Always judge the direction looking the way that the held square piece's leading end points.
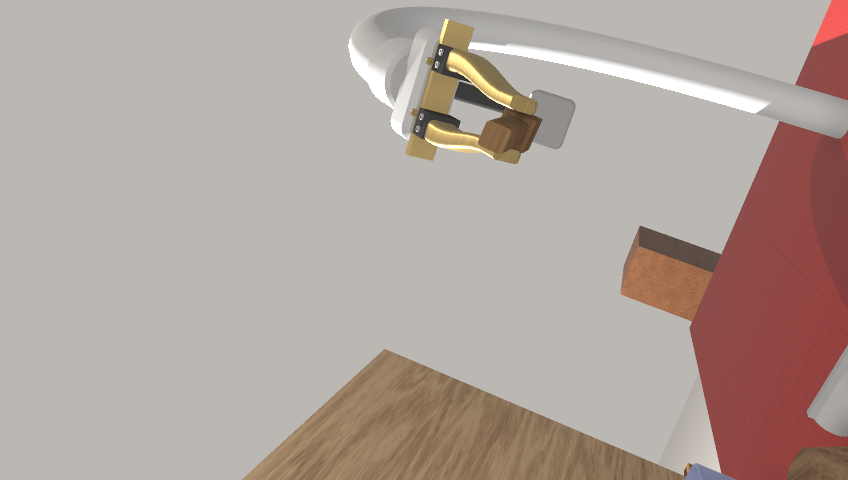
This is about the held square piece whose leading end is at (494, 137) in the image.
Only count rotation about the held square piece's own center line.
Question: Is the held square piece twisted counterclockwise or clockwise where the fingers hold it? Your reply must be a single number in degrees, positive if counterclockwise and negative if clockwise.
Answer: 6
